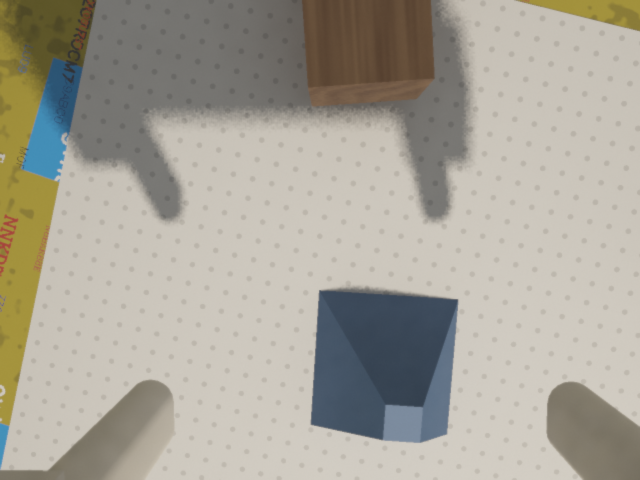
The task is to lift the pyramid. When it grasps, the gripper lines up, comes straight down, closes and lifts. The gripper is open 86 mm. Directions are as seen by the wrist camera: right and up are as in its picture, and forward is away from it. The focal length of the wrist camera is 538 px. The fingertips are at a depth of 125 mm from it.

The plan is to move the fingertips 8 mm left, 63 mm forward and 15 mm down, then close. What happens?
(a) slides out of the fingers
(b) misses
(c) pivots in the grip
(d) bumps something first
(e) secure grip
e
